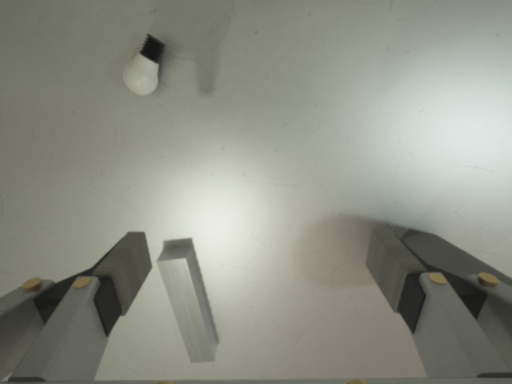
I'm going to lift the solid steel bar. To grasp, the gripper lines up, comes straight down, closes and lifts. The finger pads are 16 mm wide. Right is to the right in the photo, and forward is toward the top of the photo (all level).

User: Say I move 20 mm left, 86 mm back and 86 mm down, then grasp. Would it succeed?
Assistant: No.

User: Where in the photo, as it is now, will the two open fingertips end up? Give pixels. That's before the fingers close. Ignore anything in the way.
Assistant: (179, 273) and (287, 272)

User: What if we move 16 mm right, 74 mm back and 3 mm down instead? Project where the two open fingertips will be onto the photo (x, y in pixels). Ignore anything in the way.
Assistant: (201, 358) and (371, 356)

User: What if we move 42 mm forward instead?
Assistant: (130, 155) and (387, 151)

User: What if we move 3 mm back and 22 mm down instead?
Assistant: (167, 228) and (349, 226)

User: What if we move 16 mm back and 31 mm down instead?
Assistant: (175, 241) and (340, 239)

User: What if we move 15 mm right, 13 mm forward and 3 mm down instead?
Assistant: (182, 219) and (406, 216)

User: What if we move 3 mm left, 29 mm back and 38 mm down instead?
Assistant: (175, 252) and (329, 251)
